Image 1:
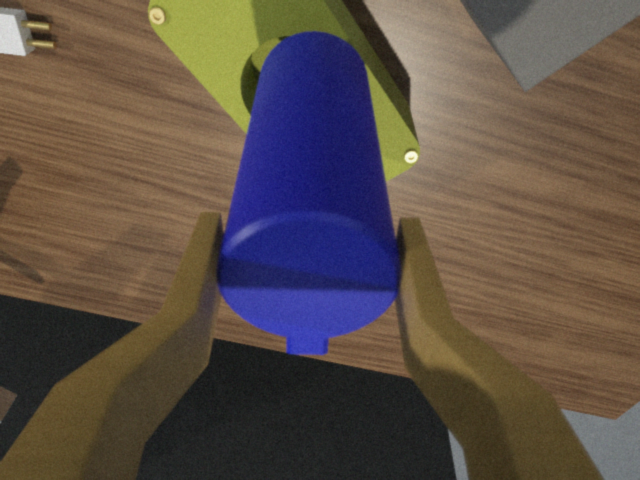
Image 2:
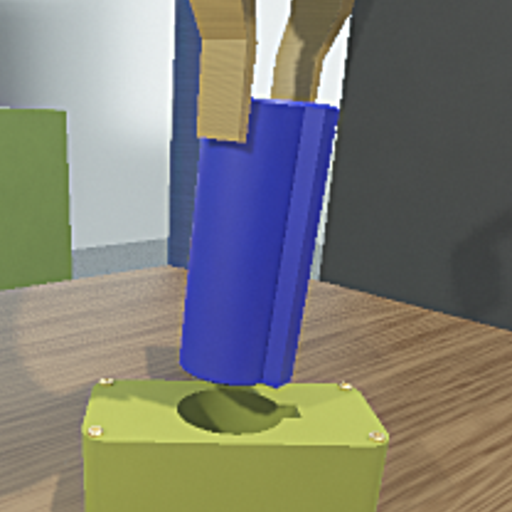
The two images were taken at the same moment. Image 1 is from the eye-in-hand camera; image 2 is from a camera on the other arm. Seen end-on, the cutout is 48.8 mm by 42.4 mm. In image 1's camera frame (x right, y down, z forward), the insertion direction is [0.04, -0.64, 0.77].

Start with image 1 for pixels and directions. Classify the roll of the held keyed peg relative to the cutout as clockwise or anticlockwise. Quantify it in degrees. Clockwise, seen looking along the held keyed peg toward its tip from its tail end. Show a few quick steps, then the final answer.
Across its tip, its midline runs from [263, 84] to [364, 87]
Matched to the cutout, that would run from [275, 113] to [356, 56]
So it's rolled about 38° clockwise
So: clockwise, 38°

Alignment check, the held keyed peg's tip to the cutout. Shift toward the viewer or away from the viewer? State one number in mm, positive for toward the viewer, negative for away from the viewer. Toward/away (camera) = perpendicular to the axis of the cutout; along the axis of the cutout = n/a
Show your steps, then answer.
Image 1: tip at [314, 86], cutout at [293, 91]
Image 2: tip at [227, 367], cutout at [229, 410]
Let g be the gap along the axis, d the offset away from image 1's camera, and s the offset to the right in image 1
s ≈ 7.4 mm
In image 1 it looks -3.5 mm out along the axis: 0.39 g + 0.92 d - 0.04 s = -3.5
In image 2 it looks 17.0 mm out along the axis: 0.91 g - 0.27 d + 0.32 s = 17.0
Solving: g = 13.4 mm, d = -9.1 mm
So: -9.1

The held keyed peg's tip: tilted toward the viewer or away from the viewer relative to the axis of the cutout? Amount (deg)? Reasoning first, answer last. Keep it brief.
If it were straight, the held keyed peg would be seen about 22° from end-on
It's seen about 25° from end-on
Its tail end leans 25 - 22 = 3° away from the viewer, so its tip points toward the viewer
So: toward, 3°

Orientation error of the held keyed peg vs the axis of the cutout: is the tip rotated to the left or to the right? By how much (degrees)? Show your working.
Tip at [314, 86]
50 mm back along its center line: [312, 161]
If it were straight, that would be at [305, 153]
The difference has a component of 8.3 px to the right
At about 3.48 px/mm, that's 8.3 / 3.48 = 2.4 mm
Its tail end leans asin(2.4 / 50) = 3° that way, so its tip points to the left
So: left, 3°
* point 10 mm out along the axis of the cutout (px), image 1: [291, 101]
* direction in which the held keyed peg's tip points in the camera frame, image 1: [0.00, -0.67, 0.74]
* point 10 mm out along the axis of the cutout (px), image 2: [231, 386]
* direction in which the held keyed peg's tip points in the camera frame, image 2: [-0.08, 0.91, 0.41]
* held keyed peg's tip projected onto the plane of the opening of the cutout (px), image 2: [225, 397]
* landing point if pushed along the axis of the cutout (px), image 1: [315, 72]

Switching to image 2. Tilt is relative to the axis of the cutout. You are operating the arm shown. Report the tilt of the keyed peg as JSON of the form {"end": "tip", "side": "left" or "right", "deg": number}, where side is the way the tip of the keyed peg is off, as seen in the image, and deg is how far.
{"end": "tip", "side": "left", "deg": 4}
